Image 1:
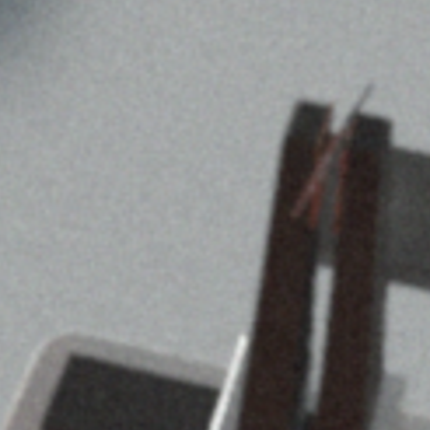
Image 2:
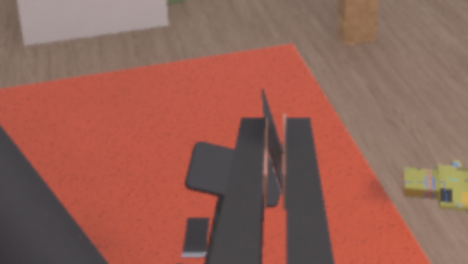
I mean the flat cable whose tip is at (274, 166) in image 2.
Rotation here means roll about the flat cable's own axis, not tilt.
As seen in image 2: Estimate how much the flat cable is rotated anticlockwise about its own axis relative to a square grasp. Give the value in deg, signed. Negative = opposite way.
18
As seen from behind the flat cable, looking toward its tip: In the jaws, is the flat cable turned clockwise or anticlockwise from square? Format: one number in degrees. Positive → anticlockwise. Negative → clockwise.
18
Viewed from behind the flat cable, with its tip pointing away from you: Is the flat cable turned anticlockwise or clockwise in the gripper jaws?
Anticlockwise
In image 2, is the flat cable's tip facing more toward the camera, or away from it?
Away
